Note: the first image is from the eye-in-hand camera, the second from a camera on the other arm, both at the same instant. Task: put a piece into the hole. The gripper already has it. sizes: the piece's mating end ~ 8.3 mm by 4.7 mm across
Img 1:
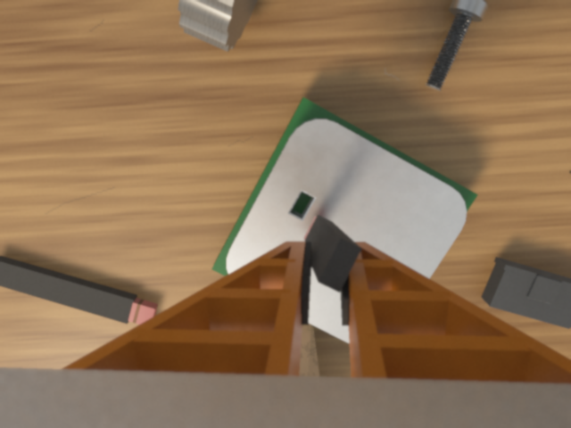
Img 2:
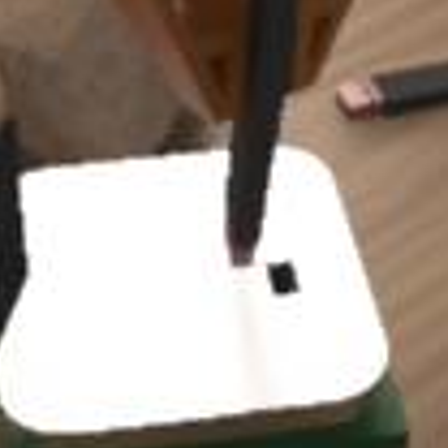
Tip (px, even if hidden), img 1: x=315, y=230
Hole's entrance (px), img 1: x=302, y=205
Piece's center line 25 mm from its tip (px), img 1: x=322, y=239
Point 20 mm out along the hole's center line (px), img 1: x=303, y=220
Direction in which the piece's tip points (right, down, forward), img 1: [-0.02, -0.08, 1.00]
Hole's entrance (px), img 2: x=283, y=277
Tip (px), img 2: x=237, y=251
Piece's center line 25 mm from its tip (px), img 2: x=250, y=159
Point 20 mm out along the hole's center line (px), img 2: x=286, y=194
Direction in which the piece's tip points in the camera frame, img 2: [-0.13, 0.63, 0.77]
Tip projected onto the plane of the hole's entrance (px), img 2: x=237, y=264
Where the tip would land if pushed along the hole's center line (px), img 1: x=314, y=227
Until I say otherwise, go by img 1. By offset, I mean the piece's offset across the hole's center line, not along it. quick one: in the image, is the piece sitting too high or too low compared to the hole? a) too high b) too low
b
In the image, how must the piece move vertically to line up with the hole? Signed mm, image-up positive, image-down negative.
+7.7 mm
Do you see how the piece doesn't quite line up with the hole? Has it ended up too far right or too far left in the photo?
It's ended up too far right.
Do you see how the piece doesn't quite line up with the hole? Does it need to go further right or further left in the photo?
It needs to go further left.
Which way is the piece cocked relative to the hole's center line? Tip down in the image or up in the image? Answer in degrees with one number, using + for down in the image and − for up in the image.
10
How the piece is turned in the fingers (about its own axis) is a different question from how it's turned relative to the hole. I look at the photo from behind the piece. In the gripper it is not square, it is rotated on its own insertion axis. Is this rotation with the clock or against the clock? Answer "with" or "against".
with
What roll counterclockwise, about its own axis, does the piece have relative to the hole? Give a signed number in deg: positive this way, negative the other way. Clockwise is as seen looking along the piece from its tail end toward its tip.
2
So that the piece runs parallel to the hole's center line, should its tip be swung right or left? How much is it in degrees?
Right, 2 degrees
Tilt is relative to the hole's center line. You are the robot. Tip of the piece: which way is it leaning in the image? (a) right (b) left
b
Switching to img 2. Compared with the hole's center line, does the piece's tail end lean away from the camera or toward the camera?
Toward
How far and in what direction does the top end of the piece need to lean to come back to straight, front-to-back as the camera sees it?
9° away from the camera
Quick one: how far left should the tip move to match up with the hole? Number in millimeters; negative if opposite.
-8.3
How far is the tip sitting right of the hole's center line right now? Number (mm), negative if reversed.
-8.3
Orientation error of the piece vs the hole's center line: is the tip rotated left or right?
Left
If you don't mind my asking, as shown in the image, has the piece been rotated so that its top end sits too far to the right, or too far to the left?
Its top end sits 5° too far to the right.
